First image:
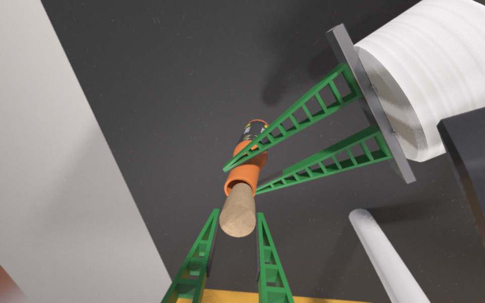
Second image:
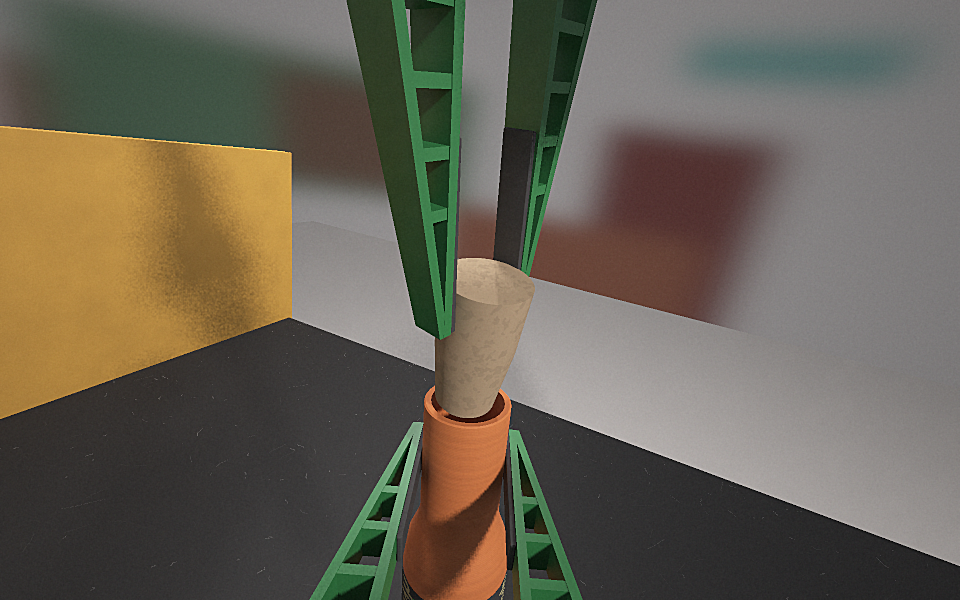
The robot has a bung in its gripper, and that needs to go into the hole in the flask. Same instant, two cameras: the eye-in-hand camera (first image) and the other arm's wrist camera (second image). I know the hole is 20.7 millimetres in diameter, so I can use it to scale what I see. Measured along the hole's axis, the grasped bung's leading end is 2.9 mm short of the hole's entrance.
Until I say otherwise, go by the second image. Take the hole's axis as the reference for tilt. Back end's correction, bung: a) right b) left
b

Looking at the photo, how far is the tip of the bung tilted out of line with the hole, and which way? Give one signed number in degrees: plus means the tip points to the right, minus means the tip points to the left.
-5°

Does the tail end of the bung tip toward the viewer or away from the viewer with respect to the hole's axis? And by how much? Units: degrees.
Toward, 11°

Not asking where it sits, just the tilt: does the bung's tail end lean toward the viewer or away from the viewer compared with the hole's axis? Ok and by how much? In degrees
Toward, 11°

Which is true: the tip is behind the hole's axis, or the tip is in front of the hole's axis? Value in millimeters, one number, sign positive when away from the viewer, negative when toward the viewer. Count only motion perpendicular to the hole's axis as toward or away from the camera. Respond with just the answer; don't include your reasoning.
-2.3

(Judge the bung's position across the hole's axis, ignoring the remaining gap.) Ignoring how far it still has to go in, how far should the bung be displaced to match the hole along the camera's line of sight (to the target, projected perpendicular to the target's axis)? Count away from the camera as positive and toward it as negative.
+2.3 mm
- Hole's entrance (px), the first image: (239, 190)
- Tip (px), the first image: (241, 192)
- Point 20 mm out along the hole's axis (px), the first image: (234, 208)
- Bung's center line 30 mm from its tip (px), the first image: (238, 215)
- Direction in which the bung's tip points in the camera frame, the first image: [0.07, -0.27, 0.96]
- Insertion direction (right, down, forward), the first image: [0.18, -0.44, 0.88]
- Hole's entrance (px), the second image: (468, 400)
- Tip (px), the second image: (464, 395)
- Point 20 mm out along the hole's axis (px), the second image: (473, 335)
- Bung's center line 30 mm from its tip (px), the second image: (483, 302)
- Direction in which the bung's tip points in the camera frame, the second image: [-0.17, 0.85, 0.51]
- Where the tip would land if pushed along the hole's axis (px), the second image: (464, 404)
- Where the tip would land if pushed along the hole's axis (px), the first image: (242, 190)

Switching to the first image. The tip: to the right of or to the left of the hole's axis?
Right
